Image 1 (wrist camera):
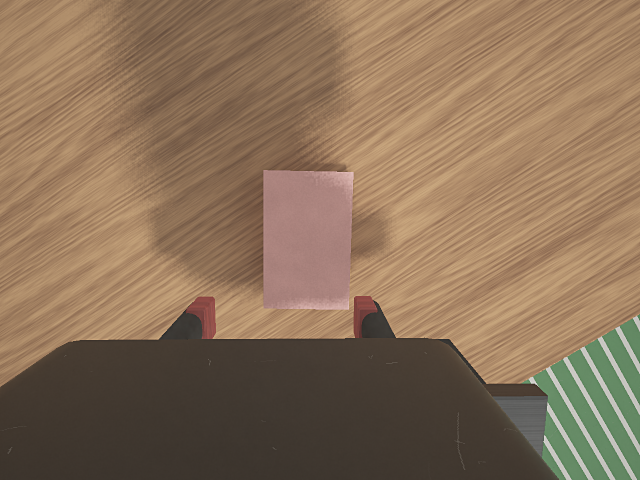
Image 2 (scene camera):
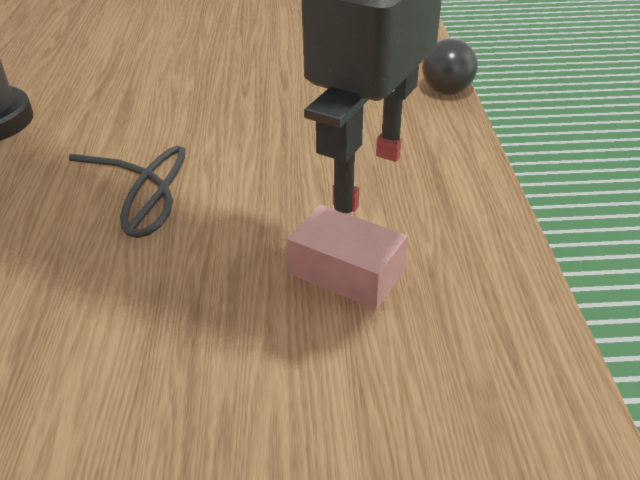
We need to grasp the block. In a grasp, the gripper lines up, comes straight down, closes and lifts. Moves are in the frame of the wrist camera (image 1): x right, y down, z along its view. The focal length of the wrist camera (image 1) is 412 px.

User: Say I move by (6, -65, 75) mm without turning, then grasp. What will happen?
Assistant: It's held firmly, and lifts cleanly.
